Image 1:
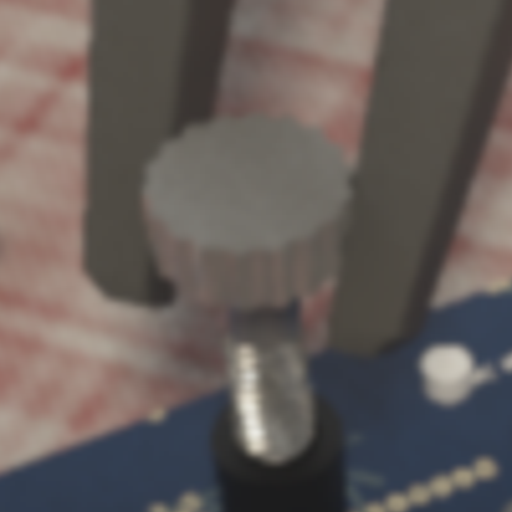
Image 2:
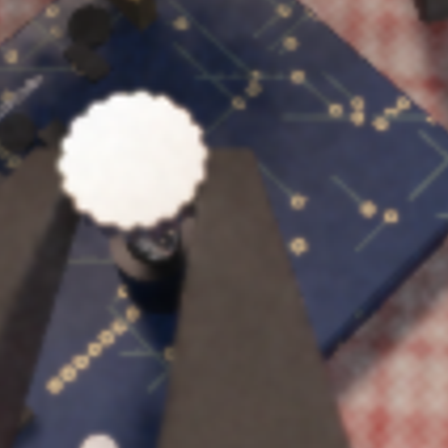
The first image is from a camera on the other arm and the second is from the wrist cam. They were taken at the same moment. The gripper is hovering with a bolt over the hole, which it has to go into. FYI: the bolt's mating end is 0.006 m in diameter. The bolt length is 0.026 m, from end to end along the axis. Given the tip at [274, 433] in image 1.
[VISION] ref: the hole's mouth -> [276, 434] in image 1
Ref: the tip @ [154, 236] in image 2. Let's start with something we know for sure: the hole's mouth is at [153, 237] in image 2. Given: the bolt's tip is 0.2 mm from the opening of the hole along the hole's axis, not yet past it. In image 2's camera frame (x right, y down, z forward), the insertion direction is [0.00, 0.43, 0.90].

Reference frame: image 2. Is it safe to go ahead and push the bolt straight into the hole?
Yes. It's lined up and straight, so push it straight in.
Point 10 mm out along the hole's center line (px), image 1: [267, 342]
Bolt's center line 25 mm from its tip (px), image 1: [249, 186]
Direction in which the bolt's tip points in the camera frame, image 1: [0.02, 0.64, 0.77]
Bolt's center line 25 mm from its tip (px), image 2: [133, 161]
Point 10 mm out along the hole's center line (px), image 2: [145, 209]
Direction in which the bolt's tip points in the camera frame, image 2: [0.00, 0.43, 0.90]
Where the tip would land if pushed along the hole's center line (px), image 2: [154, 236]
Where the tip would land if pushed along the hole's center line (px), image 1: [274, 434]
